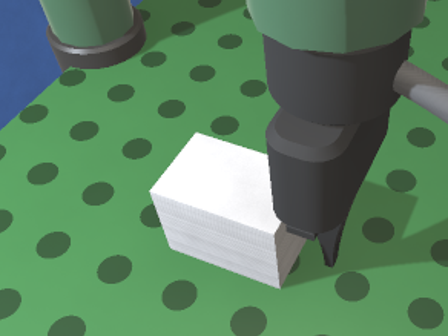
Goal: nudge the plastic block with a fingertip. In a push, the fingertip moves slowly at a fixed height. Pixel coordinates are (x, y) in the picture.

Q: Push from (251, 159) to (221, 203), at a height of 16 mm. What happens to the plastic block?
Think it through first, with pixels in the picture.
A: In the picture, it goes mostly down.
The center of mass is at (237, 210). Projected to the push's height, it's at (240, 224).
The push's line passes left of the center of mass.
Pushing down, left of the center of mass, turns it counterclockwise.
Answer: It slides, and turns counterclockwise by about 20° (seen from above).
